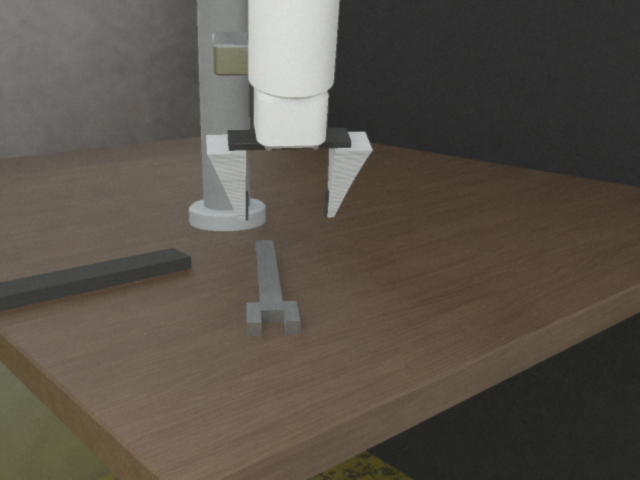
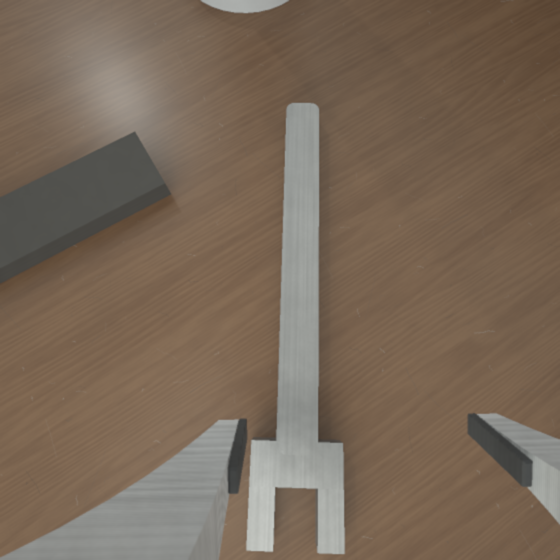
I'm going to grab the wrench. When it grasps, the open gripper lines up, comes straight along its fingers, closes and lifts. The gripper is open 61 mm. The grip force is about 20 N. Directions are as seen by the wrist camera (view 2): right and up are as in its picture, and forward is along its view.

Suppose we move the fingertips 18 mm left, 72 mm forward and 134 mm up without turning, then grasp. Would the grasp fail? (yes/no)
yes
